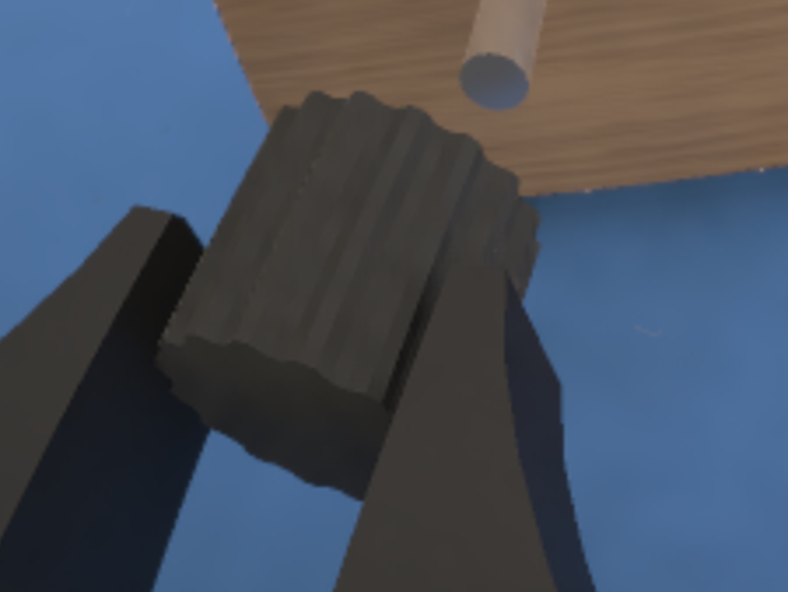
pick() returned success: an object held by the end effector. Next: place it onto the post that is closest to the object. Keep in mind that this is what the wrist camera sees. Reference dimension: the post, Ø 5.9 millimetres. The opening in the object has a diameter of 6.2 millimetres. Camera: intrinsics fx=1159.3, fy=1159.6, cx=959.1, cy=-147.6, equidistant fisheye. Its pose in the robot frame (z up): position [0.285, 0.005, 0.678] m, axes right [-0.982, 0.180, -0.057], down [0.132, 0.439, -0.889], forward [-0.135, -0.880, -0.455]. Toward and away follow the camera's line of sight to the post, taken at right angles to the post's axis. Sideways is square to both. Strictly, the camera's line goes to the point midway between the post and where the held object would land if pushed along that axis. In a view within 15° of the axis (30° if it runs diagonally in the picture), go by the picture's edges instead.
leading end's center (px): (403, 194)
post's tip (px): (493, 82)
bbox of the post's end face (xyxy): [459, 53, 528, 110]
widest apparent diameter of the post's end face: 70 px
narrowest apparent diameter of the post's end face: 55 px
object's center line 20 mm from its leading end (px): (310, 422)
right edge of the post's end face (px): (527, 92)
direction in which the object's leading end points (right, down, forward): [0.03, -0.57, 0.82]
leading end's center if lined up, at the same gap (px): (469, 186)
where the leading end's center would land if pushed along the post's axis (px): (433, 90)
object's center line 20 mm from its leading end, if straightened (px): (349, 405)
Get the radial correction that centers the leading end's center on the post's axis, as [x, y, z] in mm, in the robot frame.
[-5.5, 0.0, 0.2]
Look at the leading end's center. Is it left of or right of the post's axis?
left
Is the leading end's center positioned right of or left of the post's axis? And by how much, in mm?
left, 4.7 mm
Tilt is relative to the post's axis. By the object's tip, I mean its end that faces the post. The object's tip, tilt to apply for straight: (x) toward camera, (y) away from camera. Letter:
y
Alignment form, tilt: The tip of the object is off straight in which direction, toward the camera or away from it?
The tip is off straight by 13° toward the camera.
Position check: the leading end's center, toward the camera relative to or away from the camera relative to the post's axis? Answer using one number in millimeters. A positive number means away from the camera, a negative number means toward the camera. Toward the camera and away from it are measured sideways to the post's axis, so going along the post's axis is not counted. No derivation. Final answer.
2.8
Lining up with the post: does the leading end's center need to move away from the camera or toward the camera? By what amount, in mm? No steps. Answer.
toward, 2.8 mm
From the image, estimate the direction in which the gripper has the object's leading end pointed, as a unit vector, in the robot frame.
[-0.21, -0.97, 0.13]
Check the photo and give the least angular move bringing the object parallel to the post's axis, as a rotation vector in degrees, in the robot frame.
[7, 0, 12]
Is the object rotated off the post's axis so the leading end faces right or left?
right
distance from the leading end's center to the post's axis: 5.5 mm
